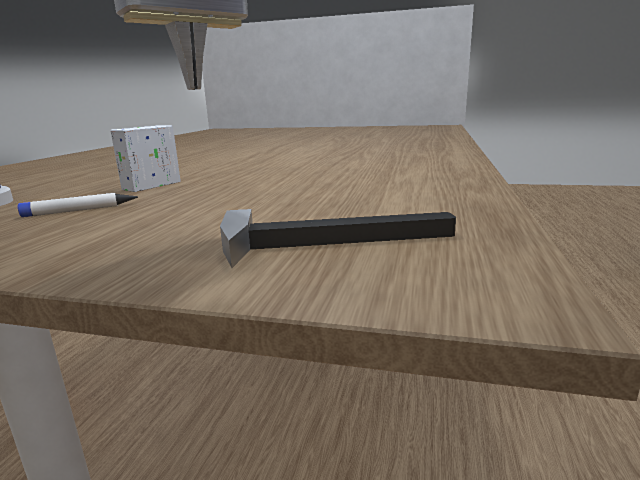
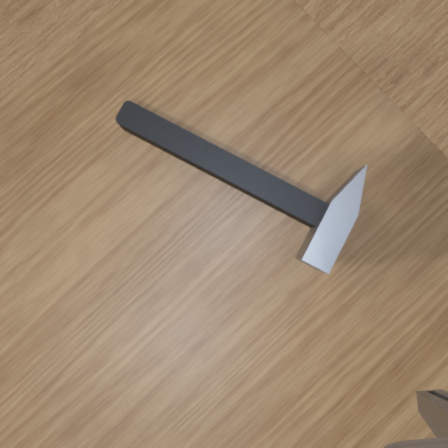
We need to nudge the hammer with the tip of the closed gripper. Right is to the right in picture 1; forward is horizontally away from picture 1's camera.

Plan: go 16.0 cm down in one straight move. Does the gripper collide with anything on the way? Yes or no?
Yes
